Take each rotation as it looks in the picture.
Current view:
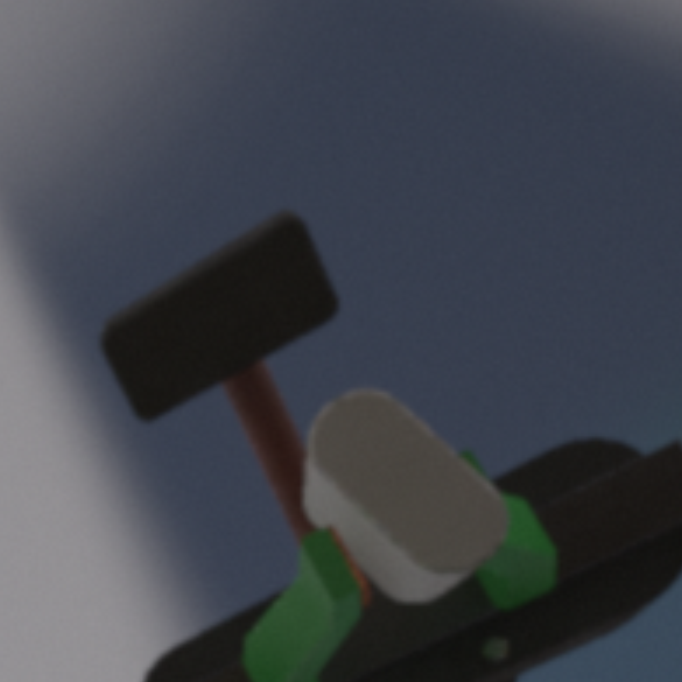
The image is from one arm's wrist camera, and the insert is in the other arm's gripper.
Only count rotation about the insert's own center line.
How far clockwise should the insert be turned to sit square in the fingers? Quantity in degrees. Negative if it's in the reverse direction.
+16
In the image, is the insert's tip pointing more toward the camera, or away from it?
toward
